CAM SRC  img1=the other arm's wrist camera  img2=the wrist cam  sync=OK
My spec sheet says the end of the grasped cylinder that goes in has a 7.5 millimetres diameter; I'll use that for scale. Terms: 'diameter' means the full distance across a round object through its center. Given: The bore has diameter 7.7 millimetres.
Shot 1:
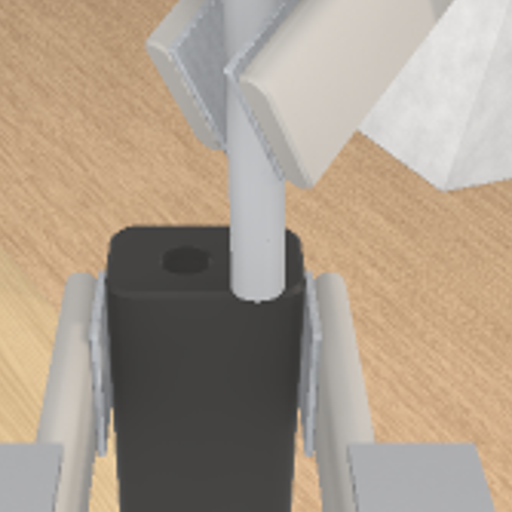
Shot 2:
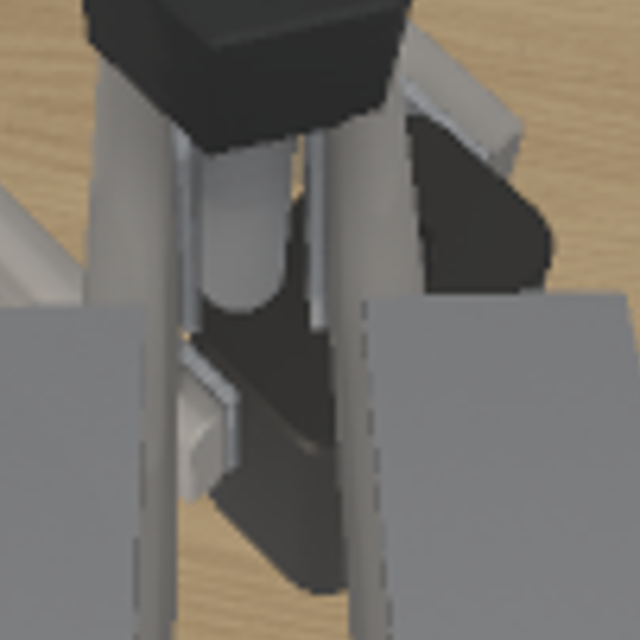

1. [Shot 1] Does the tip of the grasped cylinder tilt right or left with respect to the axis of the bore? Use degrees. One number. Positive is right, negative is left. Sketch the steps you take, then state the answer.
Tip at (258, 286)
30 mm back along its center line: (255, 89)
If it were straight, that would be at (264, 90)
The difference has a component of 9.4 px left
At about 7.85 px/mm, that's 9.4 / 7.85 = 1.2 mm
Its tail end leans asin(1.2 / 30) = 2° that way, so its tip points right
=> 2
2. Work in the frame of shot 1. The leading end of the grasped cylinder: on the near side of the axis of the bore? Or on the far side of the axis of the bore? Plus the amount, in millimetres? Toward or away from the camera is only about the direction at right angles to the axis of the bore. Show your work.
Shot 1: tip at (258, 286), bore at (185, 259)
Shot 2: tip at (238, 269), bore at (390, 249)
Let g be the gap along the axis, d the offset away from shot 1's camera, and s the offset to the right in shot 1
s ≈ 10.6 mm
In shot 1 it looks -4.0 mm out along the axis: 0.85 g + 0.53 d - 0.02 s = -4.0
In shot 2 it looks -3.2 mm out along the axis: 0.37 g - 0.58 d - 0.73 s = -3.2
Solving: g = 0.3 mm, d = -7.6 mm
=> 7.6 mm to the near side
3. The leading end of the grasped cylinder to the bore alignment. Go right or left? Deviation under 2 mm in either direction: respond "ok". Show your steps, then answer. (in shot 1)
Tip at (258, 286), bore at (185, 259)
Gap along the axis ≈ 0.3 mm
Pushed straight in, it lands at (258, 288)
Its miss has a component of 72.6 px right
Scale that way ≈ 6.85 px/mm
Offset = 72.6 / 6.85 = 10.6 mm
=> Left
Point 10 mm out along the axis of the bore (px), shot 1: (185, 200)
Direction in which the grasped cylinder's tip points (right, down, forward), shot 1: [0.04, 0.80, 0.59]
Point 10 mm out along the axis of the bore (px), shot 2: (396, 204)
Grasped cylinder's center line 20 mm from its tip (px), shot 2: (245, 171)
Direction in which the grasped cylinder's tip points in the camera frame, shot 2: [-0.03, 0.43, 0.90]
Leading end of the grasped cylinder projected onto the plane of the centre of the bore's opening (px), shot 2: (238, 270)
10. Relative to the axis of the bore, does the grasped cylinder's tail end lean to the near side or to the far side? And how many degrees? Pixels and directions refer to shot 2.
1° to the far side
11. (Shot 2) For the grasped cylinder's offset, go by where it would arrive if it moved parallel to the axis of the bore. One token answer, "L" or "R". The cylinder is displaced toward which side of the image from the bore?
L
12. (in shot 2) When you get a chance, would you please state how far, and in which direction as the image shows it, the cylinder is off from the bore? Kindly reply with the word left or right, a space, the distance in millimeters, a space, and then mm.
left 12.8 mm
